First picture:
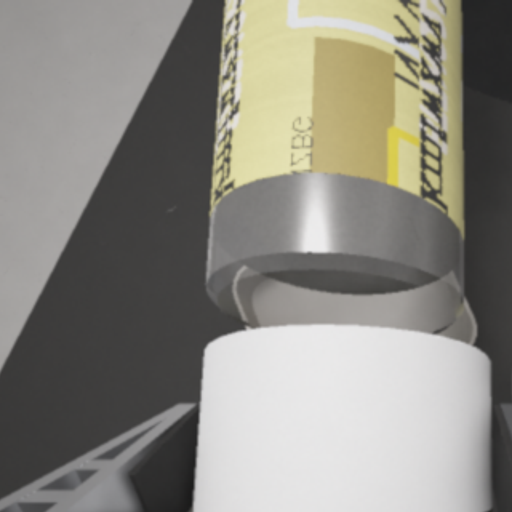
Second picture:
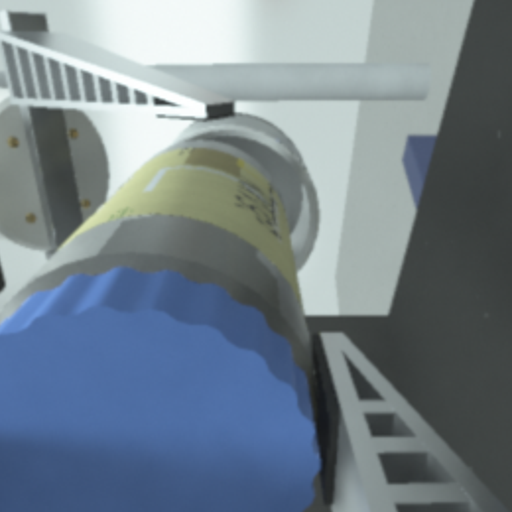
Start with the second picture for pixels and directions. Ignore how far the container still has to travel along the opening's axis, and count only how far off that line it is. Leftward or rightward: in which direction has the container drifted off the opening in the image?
Leftward
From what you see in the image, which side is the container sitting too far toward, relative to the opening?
The left
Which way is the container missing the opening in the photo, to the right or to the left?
It's missing it to the left.
